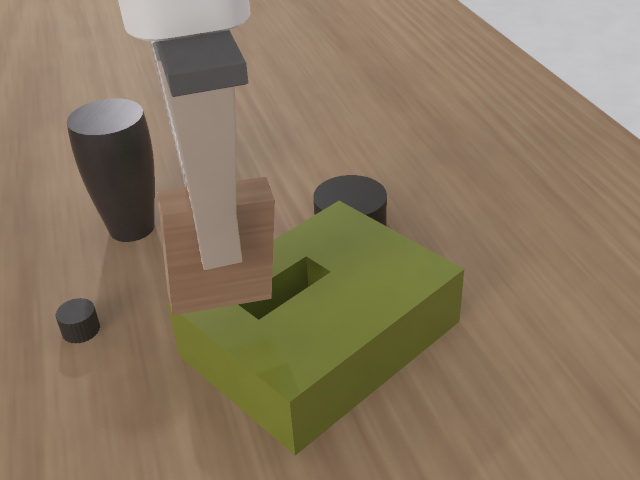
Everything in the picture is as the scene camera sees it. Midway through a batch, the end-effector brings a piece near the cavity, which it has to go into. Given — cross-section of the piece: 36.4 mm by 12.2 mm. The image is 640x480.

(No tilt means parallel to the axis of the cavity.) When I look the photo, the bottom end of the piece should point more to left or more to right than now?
right
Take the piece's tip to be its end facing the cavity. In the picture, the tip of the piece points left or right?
left
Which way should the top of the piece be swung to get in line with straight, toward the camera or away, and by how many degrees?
Away from the camera, 7°
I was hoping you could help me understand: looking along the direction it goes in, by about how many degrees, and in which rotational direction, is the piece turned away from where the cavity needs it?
28° clockwise
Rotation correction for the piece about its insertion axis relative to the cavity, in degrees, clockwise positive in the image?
-28
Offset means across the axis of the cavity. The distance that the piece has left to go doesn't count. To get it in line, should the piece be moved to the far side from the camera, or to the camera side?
To the far side from the camera, 19 mm.
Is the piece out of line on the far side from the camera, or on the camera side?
On the camera side, 19 mm.
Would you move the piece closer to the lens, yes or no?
No
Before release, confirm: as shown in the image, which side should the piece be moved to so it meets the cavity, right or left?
Right
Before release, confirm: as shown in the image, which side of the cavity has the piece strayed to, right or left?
Left
